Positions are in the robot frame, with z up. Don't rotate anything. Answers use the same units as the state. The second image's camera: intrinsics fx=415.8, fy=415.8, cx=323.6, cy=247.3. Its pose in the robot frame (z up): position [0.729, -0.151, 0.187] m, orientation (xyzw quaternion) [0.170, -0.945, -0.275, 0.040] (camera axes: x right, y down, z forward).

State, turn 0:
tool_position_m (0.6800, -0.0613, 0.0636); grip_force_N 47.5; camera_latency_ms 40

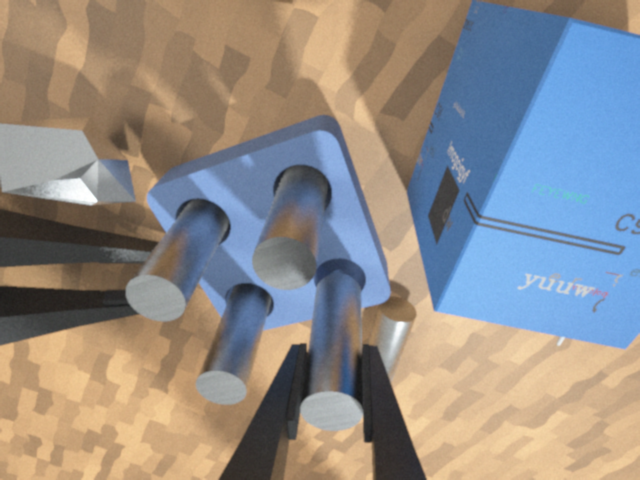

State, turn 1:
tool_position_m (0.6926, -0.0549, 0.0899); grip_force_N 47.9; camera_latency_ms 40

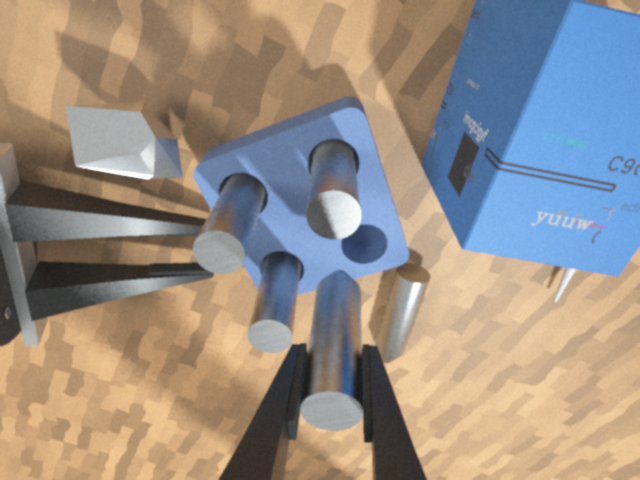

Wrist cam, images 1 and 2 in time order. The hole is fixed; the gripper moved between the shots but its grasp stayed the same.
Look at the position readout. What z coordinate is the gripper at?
0.0899 m
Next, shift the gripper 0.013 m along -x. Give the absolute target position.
(0.6796, -0.0549, 0.0899)
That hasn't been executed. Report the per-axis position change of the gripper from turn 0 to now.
(0.0126, 0.0064, 0.0263)
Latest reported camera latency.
40 ms
